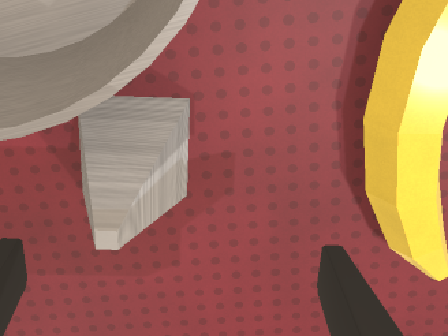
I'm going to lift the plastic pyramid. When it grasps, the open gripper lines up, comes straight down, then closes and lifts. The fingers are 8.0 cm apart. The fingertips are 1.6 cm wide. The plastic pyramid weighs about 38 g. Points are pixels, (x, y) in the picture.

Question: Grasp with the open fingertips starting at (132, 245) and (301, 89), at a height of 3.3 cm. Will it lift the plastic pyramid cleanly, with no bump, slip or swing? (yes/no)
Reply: no
